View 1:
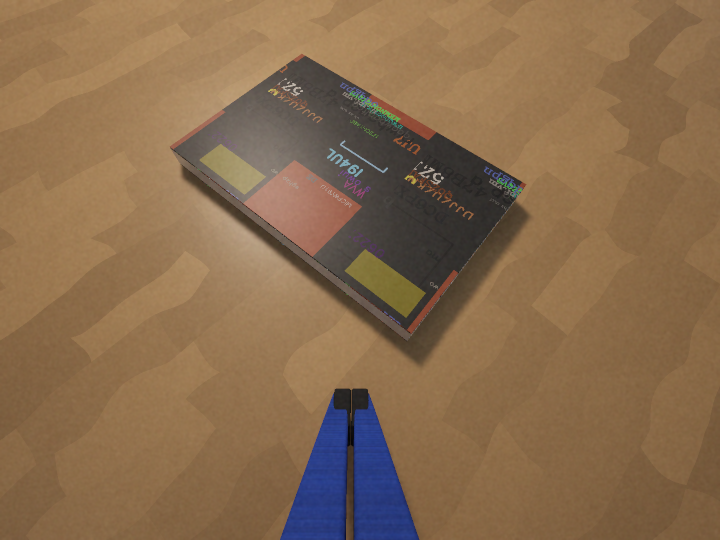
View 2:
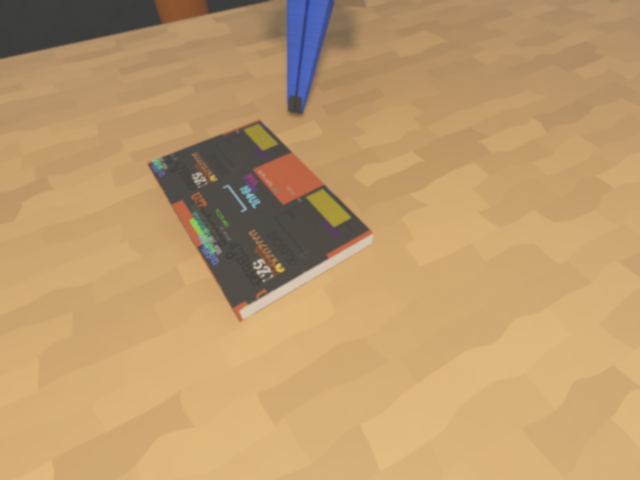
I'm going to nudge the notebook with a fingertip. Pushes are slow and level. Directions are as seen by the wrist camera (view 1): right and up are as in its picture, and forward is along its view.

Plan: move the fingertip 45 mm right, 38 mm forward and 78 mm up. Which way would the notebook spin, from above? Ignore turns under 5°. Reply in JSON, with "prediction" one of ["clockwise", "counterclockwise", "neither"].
{"prediction": "counterclockwise"}

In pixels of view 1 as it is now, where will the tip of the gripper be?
(450, 202)

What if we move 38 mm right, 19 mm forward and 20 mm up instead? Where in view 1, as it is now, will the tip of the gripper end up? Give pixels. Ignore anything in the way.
(443, 333)

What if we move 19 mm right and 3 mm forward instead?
(402, 396)

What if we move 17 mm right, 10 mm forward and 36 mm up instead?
(396, 295)

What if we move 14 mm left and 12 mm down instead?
(311, 431)
